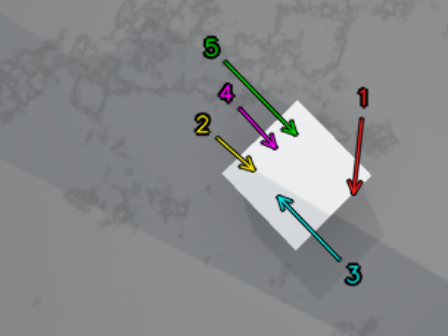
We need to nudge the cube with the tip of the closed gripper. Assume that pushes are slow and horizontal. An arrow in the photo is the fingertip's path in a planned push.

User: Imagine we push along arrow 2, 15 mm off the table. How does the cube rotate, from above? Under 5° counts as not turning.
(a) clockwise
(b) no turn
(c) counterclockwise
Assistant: c
